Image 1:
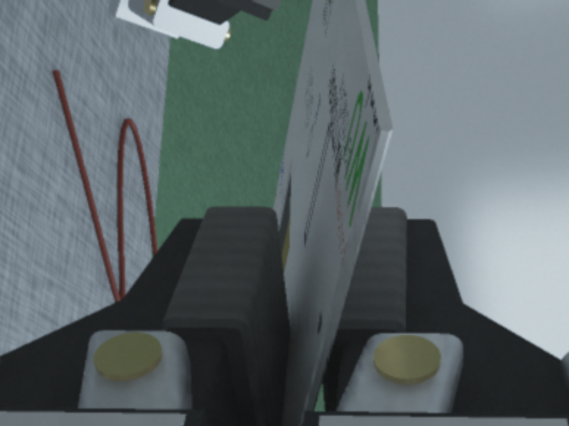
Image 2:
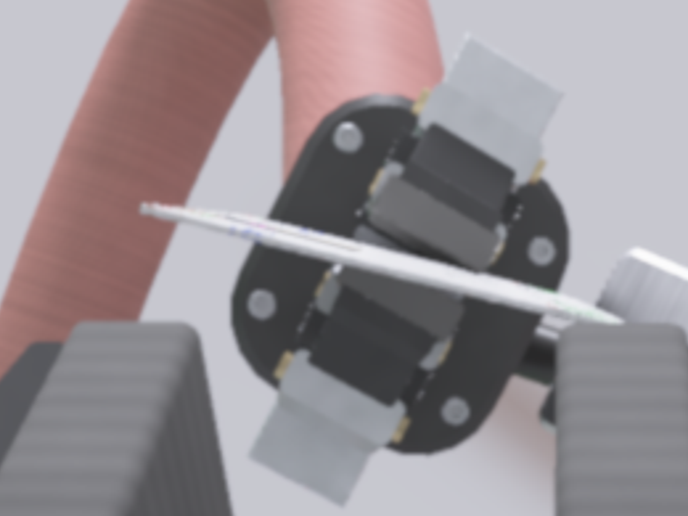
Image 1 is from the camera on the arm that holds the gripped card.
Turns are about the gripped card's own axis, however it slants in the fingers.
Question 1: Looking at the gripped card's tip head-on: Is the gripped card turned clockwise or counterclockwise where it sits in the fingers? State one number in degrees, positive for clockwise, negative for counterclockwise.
-15
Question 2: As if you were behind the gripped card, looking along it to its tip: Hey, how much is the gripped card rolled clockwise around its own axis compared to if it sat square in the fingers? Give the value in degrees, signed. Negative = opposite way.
15
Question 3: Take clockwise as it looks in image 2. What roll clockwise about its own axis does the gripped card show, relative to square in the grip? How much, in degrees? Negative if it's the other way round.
-15
